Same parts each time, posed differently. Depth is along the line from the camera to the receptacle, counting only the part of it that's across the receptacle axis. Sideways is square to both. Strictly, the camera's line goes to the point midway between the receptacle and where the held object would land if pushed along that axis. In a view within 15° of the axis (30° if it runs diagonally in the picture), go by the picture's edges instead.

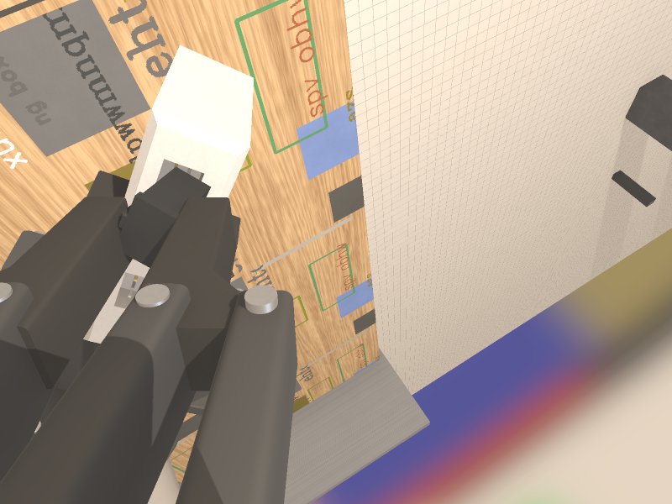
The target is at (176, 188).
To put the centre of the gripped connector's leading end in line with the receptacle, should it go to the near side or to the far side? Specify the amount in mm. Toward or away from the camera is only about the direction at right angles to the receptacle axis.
near side, 1 mm
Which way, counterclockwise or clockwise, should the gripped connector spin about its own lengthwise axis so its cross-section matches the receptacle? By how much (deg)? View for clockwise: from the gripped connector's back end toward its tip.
counterclockwise, 2°
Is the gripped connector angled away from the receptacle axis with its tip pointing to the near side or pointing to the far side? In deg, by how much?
far side, 3°
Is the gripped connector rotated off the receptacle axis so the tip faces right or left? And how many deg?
right, 17°
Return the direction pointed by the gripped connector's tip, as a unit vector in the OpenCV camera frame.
[0.15, -0.48, 0.86]

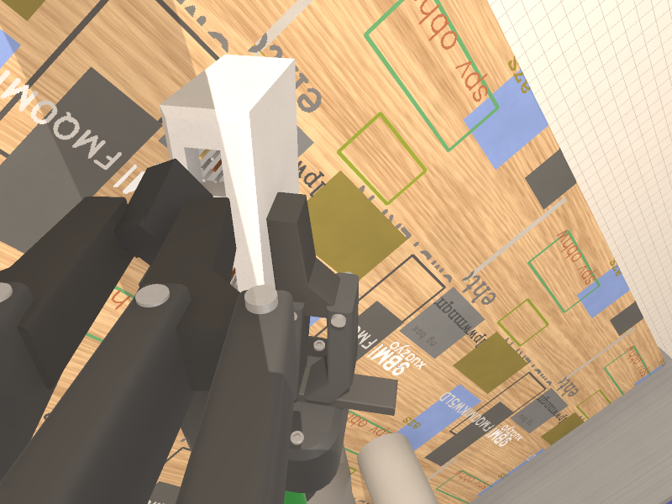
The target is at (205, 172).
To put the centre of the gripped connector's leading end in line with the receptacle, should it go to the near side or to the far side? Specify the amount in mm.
far side, 3 mm
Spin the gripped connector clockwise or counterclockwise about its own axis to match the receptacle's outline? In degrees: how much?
clockwise, 27°
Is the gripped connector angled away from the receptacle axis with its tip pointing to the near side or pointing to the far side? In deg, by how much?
near side, 15°
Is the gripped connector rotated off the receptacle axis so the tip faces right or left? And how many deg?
left, 12°
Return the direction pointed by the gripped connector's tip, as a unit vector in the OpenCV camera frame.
[0.18, -0.81, 0.55]

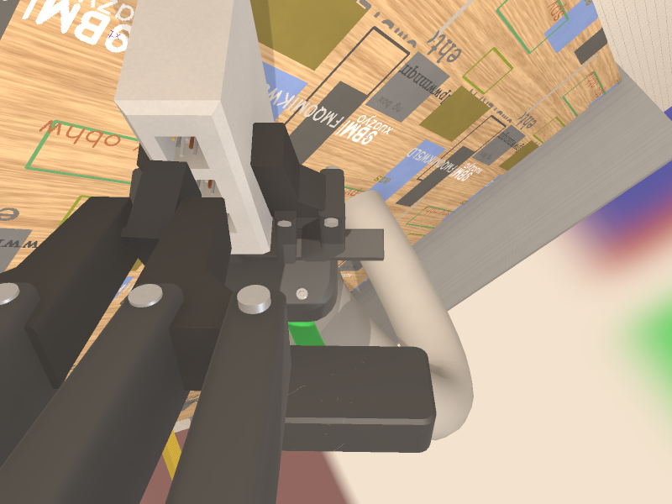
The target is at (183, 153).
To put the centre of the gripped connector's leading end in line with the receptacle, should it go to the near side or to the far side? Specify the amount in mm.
far side, 2 mm
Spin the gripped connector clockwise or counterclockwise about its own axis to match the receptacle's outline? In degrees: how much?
0°
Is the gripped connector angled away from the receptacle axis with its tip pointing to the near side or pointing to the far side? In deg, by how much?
far side, 1°
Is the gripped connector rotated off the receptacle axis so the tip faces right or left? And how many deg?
right, 4°
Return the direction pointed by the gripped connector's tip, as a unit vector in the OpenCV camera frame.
[0.07, -0.89, 0.44]

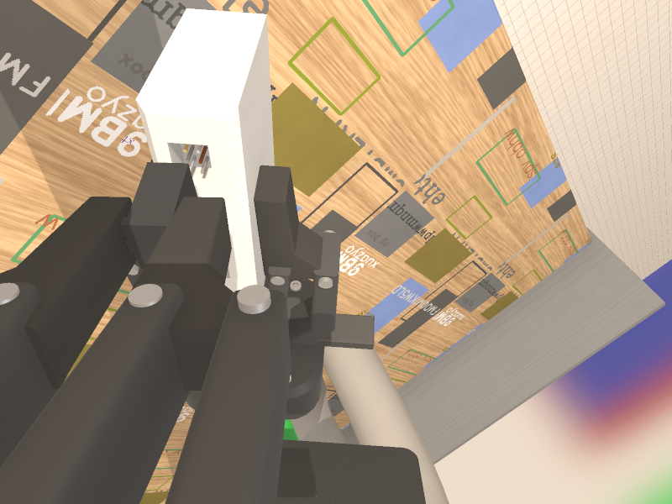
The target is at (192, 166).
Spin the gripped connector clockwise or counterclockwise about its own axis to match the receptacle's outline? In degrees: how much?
clockwise, 2°
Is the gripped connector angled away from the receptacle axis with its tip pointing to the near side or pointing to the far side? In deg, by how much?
near side, 2°
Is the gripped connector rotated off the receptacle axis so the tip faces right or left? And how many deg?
left, 3°
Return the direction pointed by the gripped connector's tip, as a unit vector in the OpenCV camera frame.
[0.02, -0.78, 0.62]

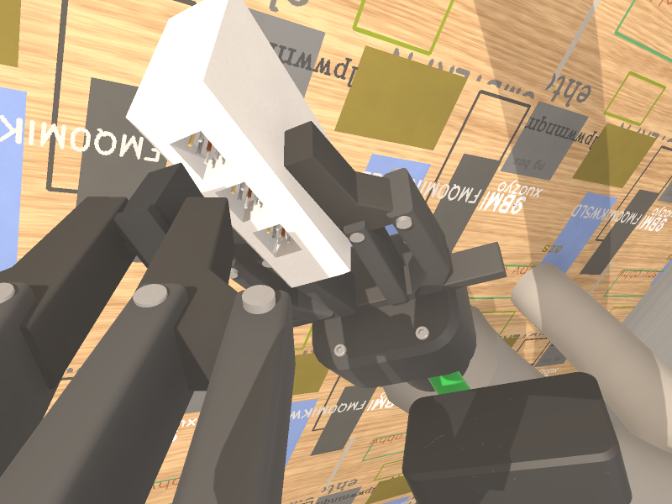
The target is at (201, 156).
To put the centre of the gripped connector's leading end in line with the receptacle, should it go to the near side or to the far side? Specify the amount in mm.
near side, 1 mm
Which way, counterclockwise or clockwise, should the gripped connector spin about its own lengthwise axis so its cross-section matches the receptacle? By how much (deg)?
counterclockwise, 4°
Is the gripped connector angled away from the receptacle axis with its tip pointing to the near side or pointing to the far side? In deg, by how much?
far side, 8°
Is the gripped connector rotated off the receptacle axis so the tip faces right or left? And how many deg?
right, 9°
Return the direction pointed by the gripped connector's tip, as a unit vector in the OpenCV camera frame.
[0.11, -0.65, 0.75]

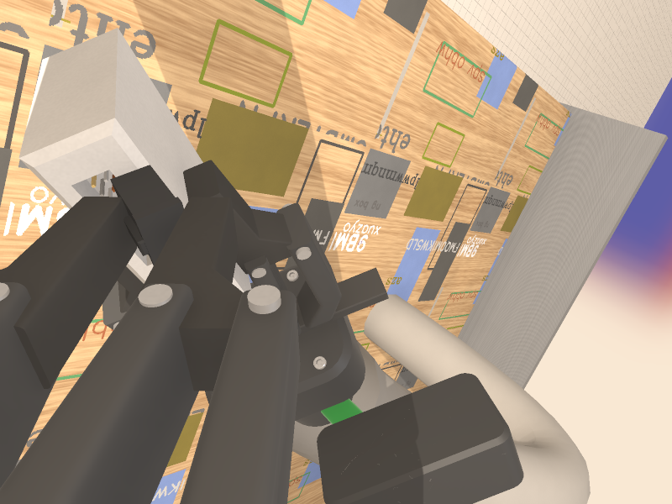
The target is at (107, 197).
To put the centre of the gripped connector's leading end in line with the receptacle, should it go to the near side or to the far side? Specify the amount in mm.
far side, 4 mm
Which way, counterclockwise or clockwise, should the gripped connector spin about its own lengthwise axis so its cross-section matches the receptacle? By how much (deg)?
counterclockwise, 15°
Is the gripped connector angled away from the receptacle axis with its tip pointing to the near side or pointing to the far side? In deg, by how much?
far side, 11°
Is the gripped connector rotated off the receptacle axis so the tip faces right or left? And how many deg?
left, 16°
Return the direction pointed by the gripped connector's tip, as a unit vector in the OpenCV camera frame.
[-0.56, -0.54, 0.63]

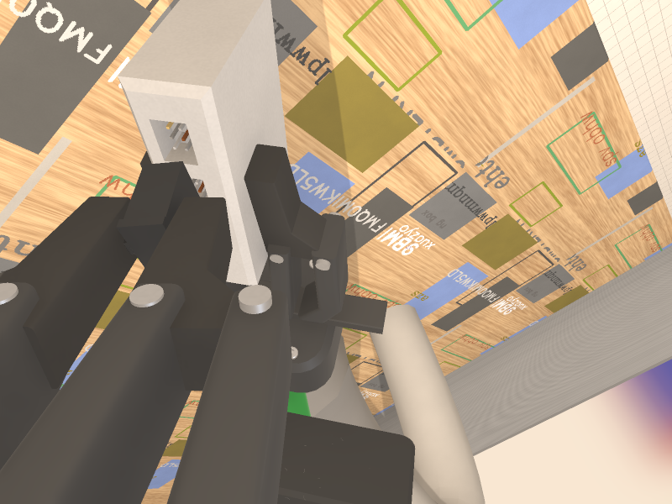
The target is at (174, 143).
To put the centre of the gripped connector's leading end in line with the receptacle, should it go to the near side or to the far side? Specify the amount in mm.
far side, 3 mm
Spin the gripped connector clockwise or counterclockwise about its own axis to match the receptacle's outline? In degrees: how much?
clockwise, 7°
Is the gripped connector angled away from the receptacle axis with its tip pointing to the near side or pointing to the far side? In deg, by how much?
far side, 6°
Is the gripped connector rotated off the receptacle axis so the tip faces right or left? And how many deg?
left, 9°
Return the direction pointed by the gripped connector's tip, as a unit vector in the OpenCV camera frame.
[0.02, -0.78, 0.62]

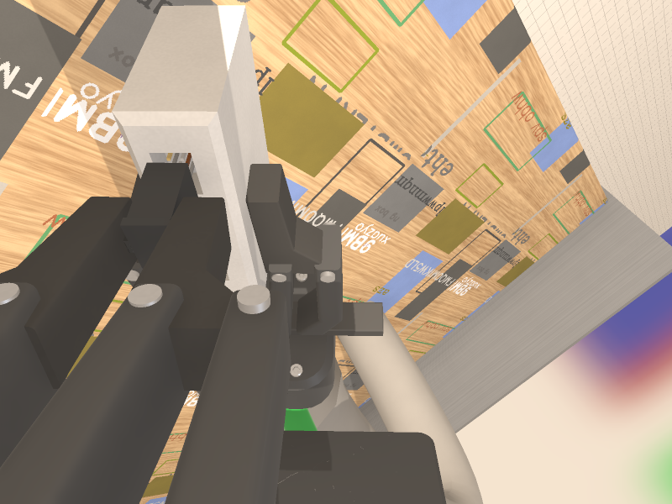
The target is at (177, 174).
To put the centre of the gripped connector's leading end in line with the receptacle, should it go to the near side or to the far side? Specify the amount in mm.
0 mm
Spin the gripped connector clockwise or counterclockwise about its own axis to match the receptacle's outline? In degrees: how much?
0°
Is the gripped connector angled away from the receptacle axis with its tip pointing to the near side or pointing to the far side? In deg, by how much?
0°
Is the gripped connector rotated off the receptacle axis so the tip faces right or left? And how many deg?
0°
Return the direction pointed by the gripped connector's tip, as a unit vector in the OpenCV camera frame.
[0.02, -0.78, 0.62]
